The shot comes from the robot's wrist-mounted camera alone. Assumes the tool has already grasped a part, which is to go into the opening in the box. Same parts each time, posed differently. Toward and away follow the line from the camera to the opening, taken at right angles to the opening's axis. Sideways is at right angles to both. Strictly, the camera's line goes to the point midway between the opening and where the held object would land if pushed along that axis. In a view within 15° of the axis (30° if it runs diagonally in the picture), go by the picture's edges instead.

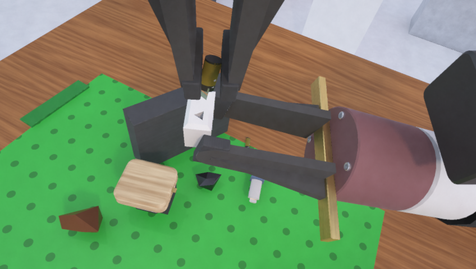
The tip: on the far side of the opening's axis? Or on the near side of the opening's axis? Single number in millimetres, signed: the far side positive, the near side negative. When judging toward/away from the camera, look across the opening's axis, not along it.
1.2
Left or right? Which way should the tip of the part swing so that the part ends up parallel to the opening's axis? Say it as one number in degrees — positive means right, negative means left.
7
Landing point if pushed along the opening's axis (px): [203, 113]

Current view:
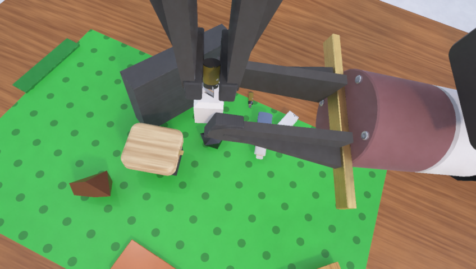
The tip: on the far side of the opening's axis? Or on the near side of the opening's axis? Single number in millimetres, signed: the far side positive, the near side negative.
0.0
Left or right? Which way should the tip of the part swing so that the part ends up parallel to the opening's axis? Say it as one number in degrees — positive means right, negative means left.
0
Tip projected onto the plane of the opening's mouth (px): [210, 92]

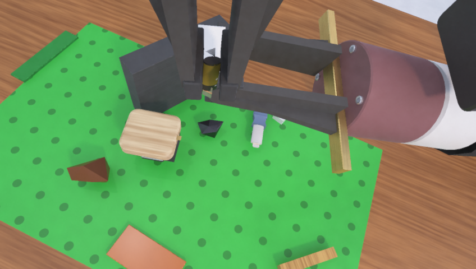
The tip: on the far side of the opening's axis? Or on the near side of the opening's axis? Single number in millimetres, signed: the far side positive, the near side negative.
-23.6
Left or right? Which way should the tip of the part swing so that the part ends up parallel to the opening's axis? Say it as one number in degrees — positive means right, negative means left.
2
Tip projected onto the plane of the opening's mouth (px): [207, 94]

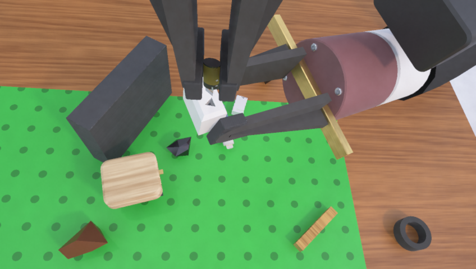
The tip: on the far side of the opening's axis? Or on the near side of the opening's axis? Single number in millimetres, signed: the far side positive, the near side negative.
0.5
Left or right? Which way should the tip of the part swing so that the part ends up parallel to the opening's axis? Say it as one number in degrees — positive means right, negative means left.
-5
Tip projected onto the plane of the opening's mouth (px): [208, 101]

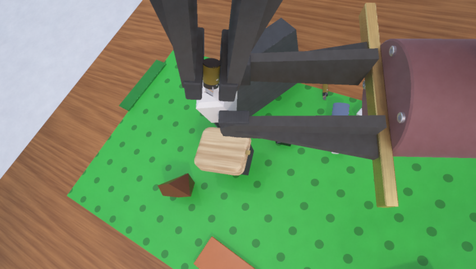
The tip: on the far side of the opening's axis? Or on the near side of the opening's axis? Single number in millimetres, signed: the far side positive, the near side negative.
-1.2
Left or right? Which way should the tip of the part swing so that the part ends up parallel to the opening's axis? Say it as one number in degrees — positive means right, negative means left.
17
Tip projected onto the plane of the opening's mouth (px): [211, 92]

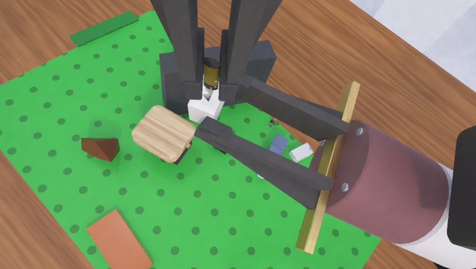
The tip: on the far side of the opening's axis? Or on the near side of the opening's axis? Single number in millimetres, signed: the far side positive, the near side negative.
-1.0
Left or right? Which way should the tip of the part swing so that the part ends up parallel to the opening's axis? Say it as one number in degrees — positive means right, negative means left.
0
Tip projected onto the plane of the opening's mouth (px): [210, 98]

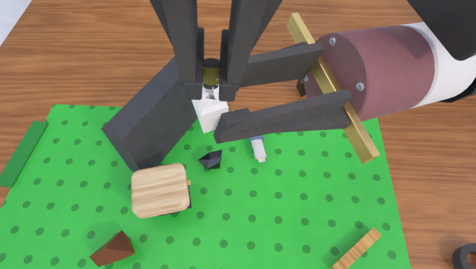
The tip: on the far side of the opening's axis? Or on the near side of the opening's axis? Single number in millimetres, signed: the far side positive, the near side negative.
0.1
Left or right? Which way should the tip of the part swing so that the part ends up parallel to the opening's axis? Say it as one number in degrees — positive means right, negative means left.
3
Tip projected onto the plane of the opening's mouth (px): [210, 95]

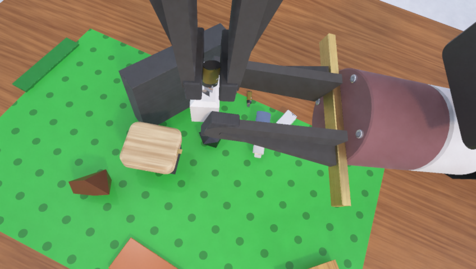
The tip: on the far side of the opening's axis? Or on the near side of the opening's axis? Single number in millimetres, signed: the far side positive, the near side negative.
0.0
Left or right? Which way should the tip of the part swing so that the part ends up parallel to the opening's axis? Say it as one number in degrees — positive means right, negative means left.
2
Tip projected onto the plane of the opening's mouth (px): [209, 91]
